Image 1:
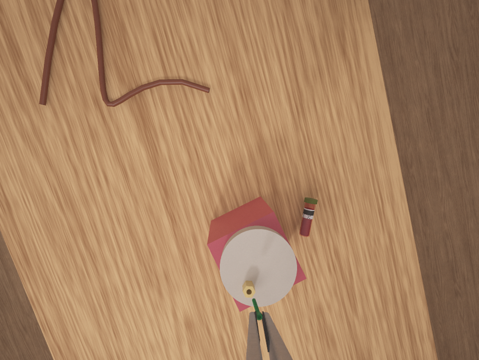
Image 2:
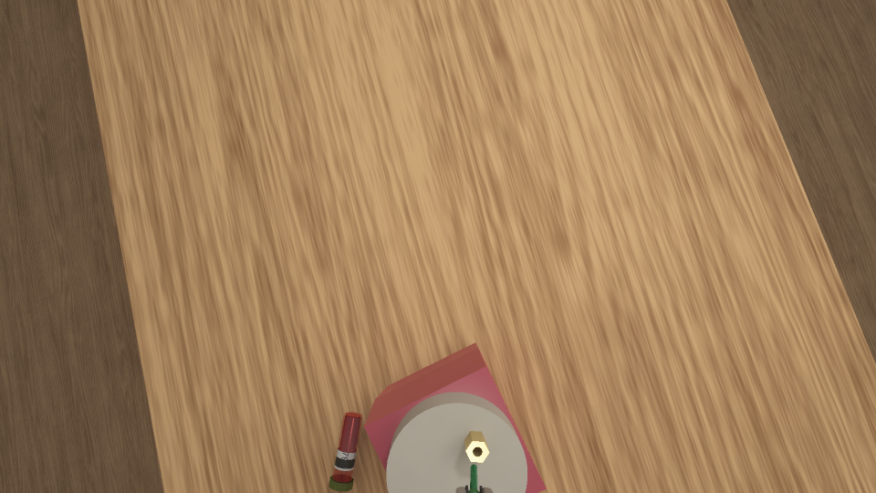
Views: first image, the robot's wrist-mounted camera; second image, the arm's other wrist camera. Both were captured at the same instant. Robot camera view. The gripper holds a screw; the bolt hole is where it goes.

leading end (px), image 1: (253, 300)
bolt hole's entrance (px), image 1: (249, 291)
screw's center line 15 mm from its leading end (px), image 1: (256, 309)
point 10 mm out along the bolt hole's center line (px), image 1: (249, 297)
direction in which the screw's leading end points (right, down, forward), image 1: [-0.10, 0.01, 1.00]
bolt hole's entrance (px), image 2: (477, 451)
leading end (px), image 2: (473, 467)
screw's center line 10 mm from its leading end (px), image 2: (473, 478)
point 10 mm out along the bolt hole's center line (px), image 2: (479, 461)
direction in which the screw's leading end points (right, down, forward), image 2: [0.08, 0.02, 1.00]
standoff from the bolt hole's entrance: 14.8 mm
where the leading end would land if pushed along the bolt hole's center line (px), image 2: (471, 452)
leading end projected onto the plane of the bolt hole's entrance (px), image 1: (252, 291)
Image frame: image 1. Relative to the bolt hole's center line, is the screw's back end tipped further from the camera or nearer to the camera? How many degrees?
1° further
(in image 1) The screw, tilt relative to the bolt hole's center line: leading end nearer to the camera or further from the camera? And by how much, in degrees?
1° nearer
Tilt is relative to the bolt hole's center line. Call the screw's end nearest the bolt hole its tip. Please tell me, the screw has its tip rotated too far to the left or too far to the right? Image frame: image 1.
Too far to the left.
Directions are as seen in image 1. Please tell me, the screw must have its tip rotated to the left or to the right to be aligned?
To the right.
